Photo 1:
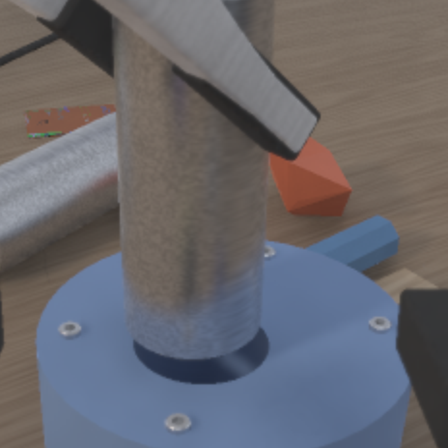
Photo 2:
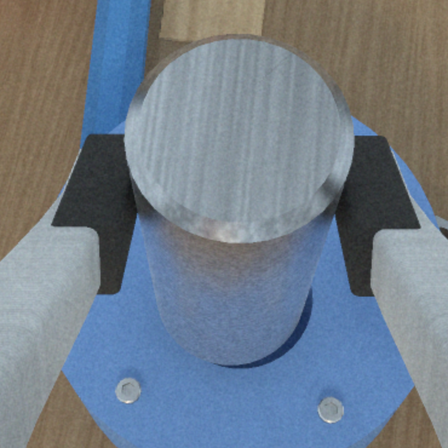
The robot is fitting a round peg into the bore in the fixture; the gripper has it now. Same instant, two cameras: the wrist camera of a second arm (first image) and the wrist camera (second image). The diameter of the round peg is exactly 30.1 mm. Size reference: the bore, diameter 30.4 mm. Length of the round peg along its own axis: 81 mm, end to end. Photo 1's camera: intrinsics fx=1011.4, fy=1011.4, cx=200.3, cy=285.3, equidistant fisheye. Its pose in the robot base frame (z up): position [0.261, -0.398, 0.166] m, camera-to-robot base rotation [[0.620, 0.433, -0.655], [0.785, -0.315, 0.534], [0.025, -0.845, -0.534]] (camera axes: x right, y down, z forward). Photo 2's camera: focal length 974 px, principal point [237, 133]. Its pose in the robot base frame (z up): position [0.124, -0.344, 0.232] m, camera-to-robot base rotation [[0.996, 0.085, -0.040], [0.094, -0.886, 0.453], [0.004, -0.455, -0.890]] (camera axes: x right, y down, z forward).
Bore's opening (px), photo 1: [201, 342]
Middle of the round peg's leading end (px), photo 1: [193, 323]
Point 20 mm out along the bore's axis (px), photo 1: [203, 265]
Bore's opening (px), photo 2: [240, 296]
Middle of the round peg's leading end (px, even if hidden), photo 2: [230, 293]
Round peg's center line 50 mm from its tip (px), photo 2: [235, 208]
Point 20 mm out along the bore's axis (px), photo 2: [240, 264]
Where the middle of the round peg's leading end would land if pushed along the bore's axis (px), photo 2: [230, 299]
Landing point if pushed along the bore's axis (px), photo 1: [192, 339]
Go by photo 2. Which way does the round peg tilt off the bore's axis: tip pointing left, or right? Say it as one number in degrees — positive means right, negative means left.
-1.0
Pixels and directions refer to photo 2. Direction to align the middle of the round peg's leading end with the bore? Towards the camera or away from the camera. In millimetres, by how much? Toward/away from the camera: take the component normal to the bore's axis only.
Away, 0.7 mm
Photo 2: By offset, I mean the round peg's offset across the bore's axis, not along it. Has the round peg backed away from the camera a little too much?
No
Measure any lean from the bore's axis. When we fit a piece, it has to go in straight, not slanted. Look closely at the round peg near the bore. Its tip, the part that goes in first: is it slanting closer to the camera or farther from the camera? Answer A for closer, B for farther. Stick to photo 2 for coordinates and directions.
B
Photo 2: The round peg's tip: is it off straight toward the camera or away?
Away, by 2.5°.
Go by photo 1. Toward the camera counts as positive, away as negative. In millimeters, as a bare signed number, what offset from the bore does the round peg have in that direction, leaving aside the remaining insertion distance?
-0.9
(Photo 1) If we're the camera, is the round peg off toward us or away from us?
away from us
